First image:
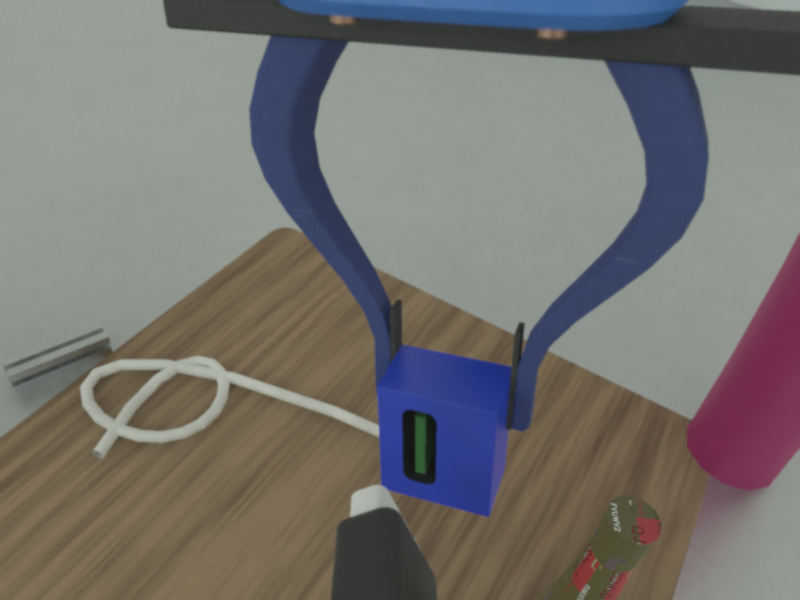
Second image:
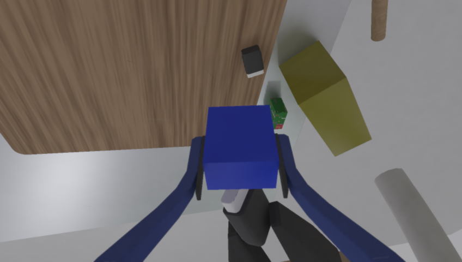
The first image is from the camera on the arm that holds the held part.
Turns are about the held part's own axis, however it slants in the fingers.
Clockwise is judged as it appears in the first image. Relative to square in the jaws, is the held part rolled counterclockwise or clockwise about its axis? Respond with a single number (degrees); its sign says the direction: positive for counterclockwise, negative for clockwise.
23.3
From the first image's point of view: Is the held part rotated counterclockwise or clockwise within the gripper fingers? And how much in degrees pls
23.3° counterclockwise
